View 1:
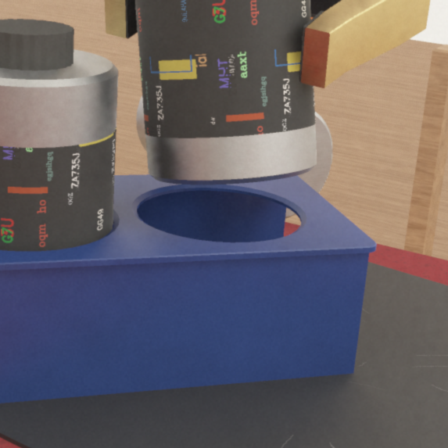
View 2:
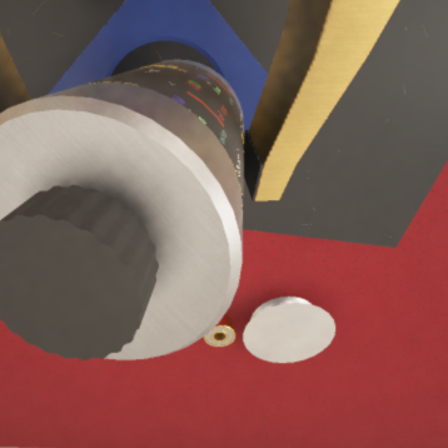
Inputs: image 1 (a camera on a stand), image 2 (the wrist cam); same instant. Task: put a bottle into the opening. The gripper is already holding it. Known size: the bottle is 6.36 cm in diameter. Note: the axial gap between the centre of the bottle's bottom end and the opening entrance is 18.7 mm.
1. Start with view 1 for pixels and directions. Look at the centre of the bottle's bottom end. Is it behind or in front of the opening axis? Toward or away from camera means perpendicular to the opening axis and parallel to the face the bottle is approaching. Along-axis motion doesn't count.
in front

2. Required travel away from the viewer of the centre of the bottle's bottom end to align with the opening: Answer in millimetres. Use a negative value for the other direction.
8.3

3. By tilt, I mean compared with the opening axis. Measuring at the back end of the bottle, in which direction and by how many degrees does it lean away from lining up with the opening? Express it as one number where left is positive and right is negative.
+8°

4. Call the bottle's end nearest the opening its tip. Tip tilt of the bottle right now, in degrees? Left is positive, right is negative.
-8°

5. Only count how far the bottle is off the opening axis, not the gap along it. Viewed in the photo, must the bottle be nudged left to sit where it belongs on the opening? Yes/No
Yes

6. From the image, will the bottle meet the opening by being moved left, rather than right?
Yes

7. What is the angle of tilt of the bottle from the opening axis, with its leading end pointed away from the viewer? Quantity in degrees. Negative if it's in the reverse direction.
-9

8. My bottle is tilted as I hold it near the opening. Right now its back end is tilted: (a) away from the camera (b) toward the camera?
a

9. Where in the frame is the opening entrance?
(219, 210)

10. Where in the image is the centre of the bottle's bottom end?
(232, 172)

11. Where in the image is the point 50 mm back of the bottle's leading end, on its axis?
(224, 37)

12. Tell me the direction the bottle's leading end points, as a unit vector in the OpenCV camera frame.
[0.06, 0.98, 0.20]

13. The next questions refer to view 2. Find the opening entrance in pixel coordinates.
(164, 106)

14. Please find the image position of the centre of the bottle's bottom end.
(178, 127)

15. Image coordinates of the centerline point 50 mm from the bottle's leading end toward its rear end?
(154, 159)

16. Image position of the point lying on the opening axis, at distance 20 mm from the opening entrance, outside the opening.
(163, 117)

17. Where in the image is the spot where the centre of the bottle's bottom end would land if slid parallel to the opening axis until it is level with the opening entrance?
(177, 116)

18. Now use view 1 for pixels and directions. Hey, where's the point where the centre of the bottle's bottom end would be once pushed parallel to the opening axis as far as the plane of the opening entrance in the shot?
(229, 218)
